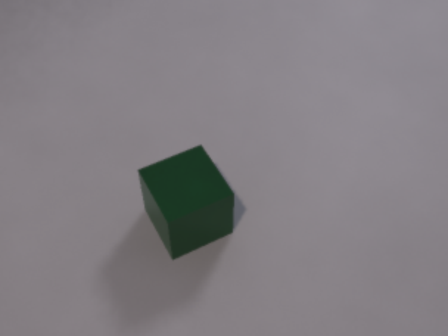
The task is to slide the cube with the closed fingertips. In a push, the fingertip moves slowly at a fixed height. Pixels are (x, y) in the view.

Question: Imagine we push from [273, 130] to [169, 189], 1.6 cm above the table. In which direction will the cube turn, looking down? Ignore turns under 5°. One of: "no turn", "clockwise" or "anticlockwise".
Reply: anticlockwise
